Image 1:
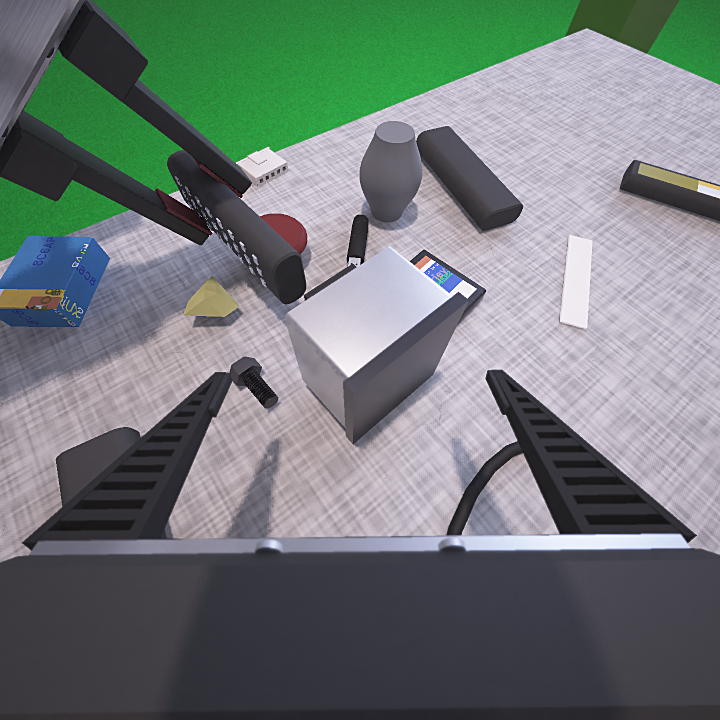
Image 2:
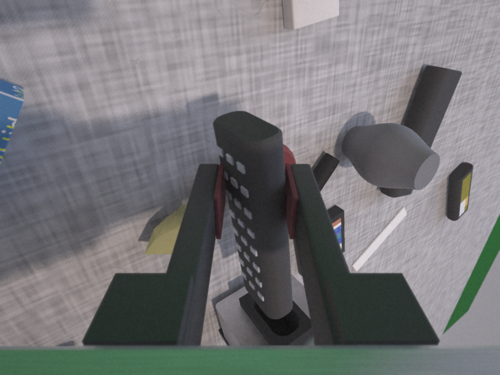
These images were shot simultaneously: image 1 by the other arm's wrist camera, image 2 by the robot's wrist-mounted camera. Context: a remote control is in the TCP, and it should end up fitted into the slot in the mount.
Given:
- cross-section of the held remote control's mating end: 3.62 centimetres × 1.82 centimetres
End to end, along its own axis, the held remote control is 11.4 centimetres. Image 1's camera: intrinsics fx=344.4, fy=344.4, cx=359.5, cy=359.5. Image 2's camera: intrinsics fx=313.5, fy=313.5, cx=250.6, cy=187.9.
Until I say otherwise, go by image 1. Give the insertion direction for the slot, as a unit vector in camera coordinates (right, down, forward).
[0.66, 0.67, -0.34]

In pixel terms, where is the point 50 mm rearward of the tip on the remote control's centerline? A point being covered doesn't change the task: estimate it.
[241, 231]

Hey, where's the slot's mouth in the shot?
[331, 309]

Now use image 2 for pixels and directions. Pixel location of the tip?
[267, 295]

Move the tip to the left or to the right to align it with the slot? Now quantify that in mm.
Right, 3.4 mm

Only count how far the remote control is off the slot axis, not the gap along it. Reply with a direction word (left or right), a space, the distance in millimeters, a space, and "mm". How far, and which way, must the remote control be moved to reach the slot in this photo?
right 3.4 mm

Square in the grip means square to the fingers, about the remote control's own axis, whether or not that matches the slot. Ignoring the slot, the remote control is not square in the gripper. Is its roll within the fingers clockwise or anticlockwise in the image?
Anticlockwise

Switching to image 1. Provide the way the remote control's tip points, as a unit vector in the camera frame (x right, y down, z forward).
[0.66, 0.67, -0.34]

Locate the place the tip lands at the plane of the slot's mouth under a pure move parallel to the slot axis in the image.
[322, 311]

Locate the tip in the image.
[292, 281]

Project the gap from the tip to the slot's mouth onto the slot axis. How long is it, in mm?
26.3 mm

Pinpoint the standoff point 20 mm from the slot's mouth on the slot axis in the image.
[308, 286]

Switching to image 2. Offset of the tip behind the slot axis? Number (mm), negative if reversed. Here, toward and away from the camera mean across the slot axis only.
-5.9

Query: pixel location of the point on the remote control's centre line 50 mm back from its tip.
[260, 236]

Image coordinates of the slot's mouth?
[275, 310]

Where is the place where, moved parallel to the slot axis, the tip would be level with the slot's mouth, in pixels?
[271, 319]

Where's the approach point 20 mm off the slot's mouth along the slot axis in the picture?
[272, 292]

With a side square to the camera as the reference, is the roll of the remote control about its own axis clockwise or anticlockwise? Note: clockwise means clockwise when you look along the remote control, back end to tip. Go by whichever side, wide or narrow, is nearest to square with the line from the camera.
Anticlockwise
